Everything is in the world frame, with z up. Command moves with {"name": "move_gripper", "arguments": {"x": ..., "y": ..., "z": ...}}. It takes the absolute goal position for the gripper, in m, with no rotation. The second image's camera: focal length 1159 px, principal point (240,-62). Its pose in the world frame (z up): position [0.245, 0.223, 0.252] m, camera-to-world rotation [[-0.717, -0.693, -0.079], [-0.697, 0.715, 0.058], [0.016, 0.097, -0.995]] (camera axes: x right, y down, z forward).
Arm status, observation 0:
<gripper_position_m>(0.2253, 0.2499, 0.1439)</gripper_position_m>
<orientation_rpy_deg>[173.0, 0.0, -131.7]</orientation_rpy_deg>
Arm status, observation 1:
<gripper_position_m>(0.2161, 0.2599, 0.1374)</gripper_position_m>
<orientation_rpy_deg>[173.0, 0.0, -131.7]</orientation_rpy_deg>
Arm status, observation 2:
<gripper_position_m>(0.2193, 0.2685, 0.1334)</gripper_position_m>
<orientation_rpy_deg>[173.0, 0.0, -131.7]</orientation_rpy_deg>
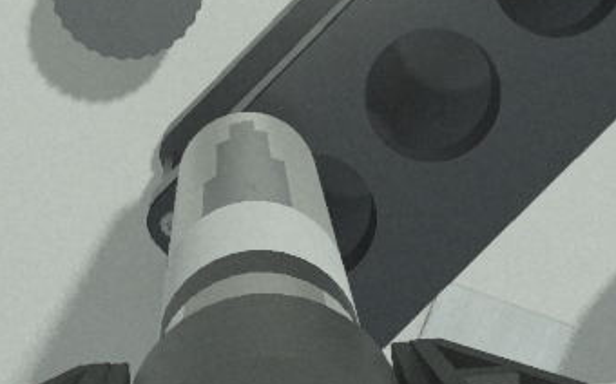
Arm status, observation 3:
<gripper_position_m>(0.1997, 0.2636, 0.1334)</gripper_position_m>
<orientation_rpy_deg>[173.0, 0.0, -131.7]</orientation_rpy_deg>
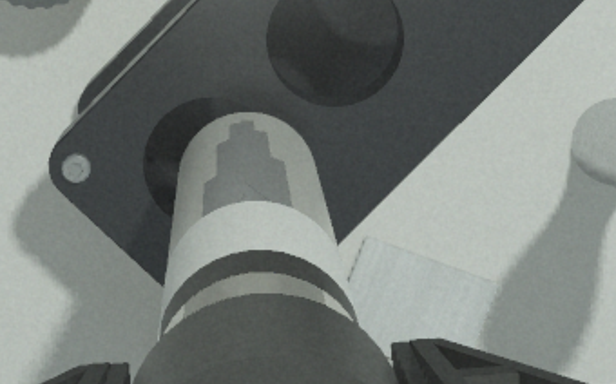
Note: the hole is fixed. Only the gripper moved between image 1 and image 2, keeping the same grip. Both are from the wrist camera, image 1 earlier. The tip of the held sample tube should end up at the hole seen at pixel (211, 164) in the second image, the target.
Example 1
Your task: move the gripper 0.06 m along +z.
{"name": "move_gripper", "arguments": {"x": 0.1997, "y": 0.2636, "z": 0.1934}}
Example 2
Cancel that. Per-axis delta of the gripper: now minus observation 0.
(-0.0256, 0.0137, -0.0105)
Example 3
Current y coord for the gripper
0.2636
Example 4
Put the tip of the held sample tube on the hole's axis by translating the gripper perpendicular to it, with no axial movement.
{"name": "move_gripper", "arguments": {"x": 0.2039, "y": 0.2681, "z": 0.1334}}
